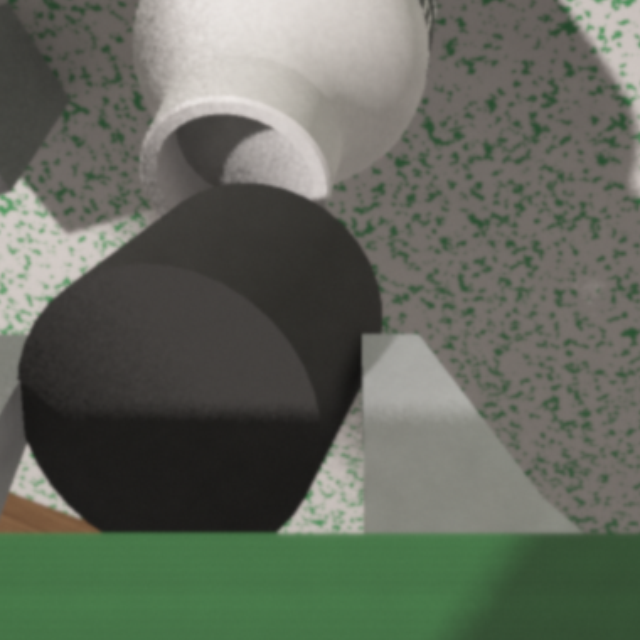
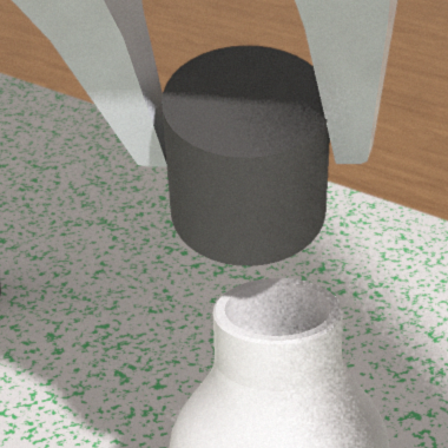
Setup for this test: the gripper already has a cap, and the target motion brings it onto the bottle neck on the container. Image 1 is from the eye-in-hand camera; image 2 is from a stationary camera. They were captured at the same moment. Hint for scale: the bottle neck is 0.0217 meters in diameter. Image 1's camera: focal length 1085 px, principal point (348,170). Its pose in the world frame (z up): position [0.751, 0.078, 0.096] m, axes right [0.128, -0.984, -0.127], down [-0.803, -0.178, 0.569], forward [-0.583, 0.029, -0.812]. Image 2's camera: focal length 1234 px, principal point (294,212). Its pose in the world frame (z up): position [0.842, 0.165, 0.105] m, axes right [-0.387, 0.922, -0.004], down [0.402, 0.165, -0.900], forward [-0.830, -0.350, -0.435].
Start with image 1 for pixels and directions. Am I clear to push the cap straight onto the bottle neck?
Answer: Not yet. Swing the cap's tail end 12° right and 17° to the far side, pivoting on its leading end. Move the cap 6.4 mm left and 1.3 mm to the near side. Then push it straight on.
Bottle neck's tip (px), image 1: (233,181)
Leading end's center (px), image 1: (257,305)
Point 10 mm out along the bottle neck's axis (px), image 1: (213,237)
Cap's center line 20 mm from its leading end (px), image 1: (182,394)
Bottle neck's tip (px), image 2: (277,307)
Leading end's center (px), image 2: (248,208)
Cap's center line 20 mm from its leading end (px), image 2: (247,118)
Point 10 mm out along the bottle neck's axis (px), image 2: (277,254)
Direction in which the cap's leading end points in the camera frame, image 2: [-0.02, 0.69, 0.72]
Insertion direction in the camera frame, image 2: [0.00, 0.90, 0.44]
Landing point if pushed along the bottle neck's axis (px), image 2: (250,294)
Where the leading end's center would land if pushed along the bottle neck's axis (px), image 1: (285,208)
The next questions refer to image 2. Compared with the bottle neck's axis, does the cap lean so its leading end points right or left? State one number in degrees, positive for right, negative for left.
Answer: -1
